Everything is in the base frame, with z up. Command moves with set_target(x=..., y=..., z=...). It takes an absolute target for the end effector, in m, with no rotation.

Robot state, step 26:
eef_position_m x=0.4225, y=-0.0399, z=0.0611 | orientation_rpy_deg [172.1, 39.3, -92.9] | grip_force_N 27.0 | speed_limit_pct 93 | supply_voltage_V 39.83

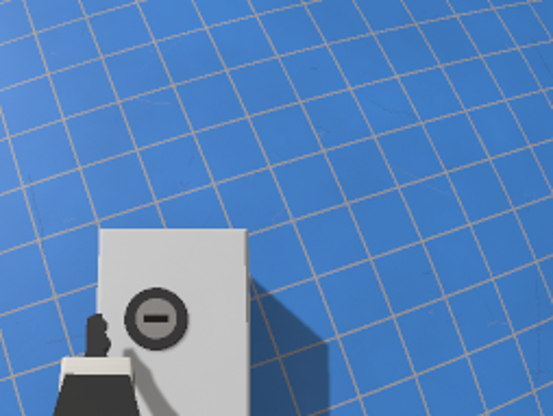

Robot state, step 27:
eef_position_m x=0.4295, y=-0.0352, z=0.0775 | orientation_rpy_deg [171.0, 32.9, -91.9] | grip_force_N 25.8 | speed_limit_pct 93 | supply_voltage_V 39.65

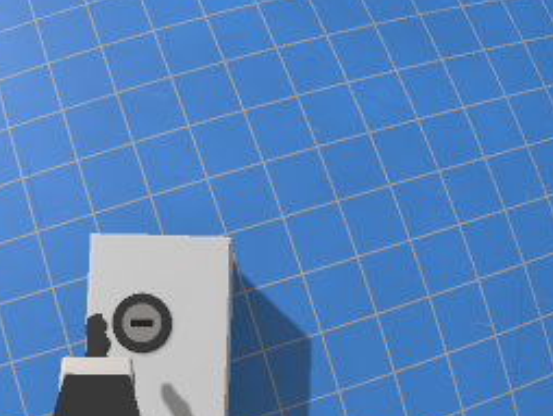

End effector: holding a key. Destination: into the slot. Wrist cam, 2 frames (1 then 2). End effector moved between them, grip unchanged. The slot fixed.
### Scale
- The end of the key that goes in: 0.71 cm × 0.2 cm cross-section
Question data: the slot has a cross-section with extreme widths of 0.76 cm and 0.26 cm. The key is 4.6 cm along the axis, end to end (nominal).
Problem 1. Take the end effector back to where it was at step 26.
set_target(x=0.4225, y=-0.0399, z=0.0611)
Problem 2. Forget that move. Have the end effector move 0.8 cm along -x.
set_target(x=0.4215, y=-0.0352, z=0.0775)
